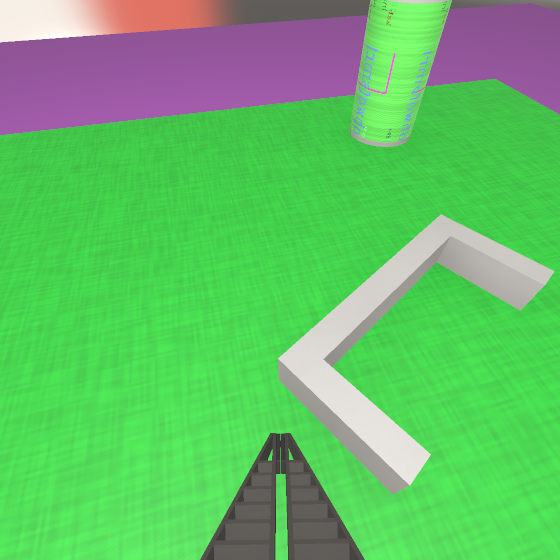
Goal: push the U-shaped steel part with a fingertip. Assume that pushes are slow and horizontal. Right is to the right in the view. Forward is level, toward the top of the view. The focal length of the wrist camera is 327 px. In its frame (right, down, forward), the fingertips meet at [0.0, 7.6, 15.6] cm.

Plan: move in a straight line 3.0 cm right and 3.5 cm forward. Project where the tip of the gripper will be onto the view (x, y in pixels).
[335, 370]

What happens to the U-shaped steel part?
It slides along with almost no turn.

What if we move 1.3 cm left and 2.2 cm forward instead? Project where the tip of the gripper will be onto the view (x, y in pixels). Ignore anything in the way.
[255, 394]

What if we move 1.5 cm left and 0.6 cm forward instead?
[249, 425]

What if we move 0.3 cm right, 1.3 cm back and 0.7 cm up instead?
[287, 468]

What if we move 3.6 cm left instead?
[204, 439]

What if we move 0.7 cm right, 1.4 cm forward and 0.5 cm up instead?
[295, 406]
